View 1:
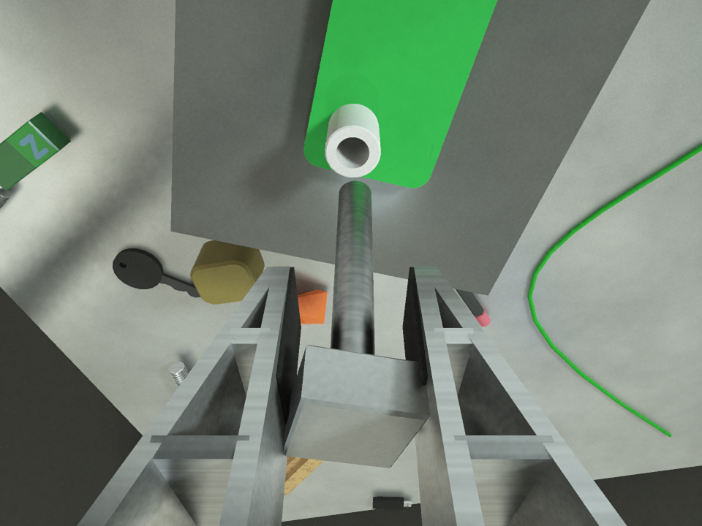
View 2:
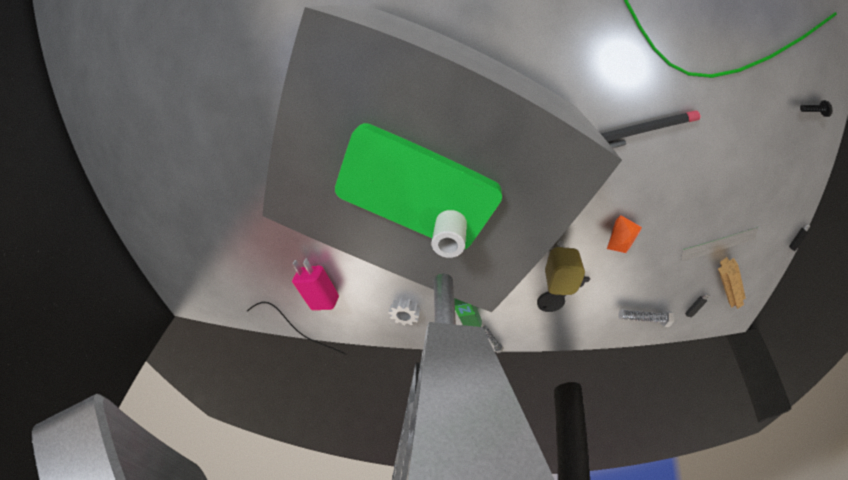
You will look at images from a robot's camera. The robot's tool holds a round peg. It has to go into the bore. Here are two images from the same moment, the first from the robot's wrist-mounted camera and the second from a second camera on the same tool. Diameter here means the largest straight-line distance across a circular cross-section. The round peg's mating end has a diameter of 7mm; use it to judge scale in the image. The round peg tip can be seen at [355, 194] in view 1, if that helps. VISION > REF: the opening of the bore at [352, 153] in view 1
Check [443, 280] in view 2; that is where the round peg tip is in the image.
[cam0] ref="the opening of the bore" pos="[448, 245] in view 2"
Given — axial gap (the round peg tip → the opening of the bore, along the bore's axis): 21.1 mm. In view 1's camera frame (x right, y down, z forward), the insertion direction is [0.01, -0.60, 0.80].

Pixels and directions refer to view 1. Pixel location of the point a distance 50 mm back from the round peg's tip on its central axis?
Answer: [351, 407]

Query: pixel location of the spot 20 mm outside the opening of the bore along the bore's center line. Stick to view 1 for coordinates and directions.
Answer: [351, 191]

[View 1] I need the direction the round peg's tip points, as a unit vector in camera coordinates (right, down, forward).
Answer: [0.01, -0.71, 0.70]

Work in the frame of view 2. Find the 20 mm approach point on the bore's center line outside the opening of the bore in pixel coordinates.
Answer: [443, 279]

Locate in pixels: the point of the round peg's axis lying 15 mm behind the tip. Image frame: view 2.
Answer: [444, 312]

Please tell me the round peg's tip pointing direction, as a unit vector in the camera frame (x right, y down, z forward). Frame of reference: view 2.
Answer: [0.01, -0.64, 0.77]

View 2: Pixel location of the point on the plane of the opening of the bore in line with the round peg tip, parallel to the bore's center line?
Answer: [448, 244]

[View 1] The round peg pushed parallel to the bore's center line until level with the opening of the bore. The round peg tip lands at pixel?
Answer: [355, 153]

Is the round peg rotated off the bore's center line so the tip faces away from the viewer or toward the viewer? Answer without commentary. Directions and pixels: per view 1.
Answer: toward

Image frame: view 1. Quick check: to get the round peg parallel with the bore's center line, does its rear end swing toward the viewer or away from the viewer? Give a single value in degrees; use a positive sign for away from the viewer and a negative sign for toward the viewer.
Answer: -8

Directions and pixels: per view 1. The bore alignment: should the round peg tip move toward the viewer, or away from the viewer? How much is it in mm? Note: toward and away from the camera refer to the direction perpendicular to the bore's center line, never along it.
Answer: 0.0 mm

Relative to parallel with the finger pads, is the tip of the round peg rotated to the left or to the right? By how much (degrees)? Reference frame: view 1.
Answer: right, 1°

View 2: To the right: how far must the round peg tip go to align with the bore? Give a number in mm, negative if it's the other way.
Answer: -0.1
